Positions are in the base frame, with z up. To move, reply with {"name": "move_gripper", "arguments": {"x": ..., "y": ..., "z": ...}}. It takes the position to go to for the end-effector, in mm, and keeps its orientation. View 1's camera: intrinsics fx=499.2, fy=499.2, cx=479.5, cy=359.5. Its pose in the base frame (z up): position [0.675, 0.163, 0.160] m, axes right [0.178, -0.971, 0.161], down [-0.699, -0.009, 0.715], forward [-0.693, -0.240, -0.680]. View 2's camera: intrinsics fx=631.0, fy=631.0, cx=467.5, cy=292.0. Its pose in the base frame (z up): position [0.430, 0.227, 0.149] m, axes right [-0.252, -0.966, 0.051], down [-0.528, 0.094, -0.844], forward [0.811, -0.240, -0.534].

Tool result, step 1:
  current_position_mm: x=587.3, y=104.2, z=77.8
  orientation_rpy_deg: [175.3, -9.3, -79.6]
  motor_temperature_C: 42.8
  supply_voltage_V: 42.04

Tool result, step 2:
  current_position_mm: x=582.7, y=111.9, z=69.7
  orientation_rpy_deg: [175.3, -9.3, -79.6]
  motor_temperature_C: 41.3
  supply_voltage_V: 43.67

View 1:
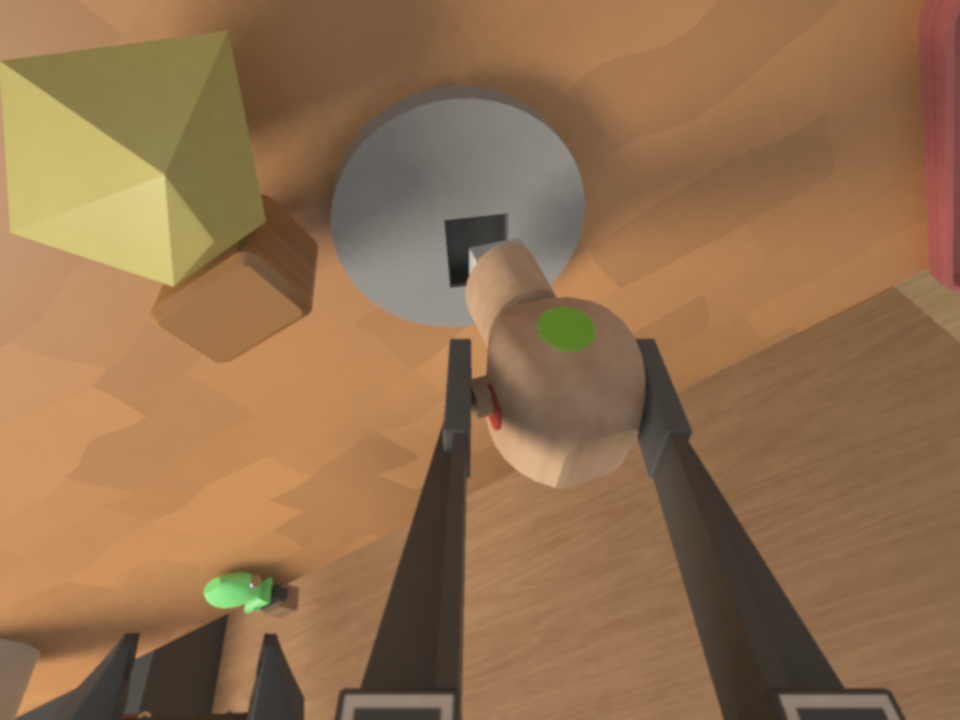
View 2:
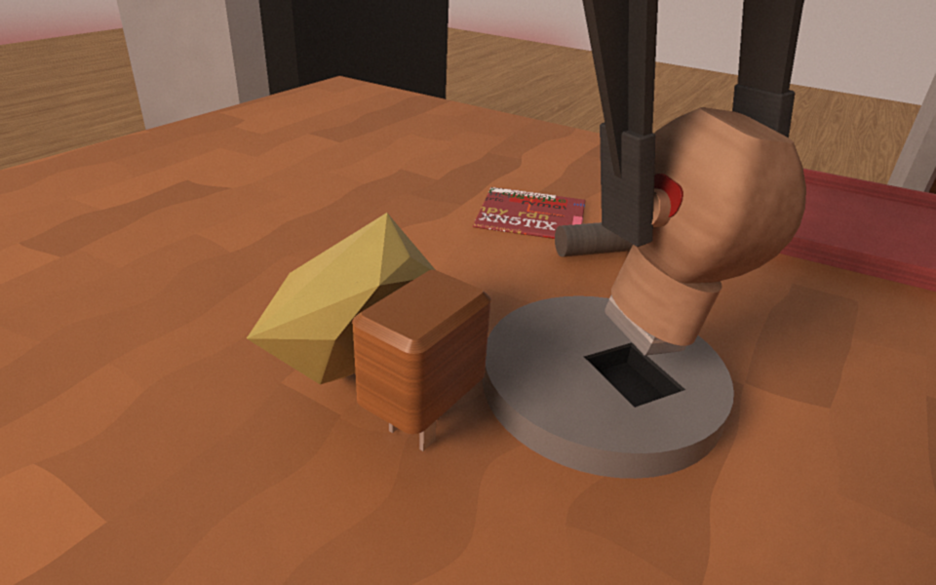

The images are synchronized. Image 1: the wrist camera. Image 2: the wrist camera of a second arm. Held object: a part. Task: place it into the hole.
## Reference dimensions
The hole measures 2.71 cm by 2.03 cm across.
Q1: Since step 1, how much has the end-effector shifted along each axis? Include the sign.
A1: x=-4.6, y=7.7, z=-8.1
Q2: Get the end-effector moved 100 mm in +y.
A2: {"name": "move_gripper", "arguments": {"x": 582.7, "y": 211.9, "z": 69.7}}
